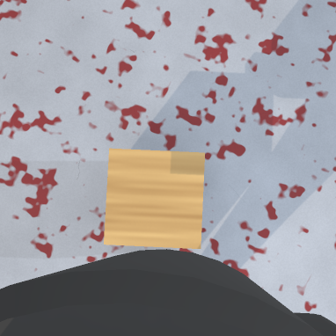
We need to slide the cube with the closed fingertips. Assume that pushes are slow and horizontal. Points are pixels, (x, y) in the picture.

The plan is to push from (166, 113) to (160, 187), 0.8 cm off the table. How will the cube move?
It slides along with almost no turn.
